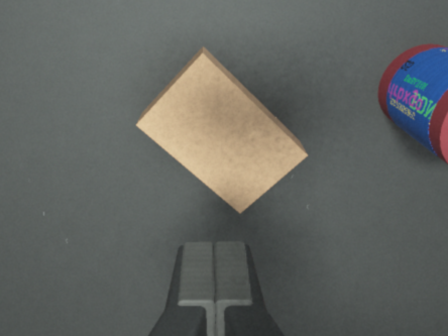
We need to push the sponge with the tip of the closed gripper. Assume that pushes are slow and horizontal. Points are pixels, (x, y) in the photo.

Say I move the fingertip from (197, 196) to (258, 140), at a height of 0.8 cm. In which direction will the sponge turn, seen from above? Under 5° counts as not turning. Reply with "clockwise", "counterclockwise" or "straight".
counterclockwise
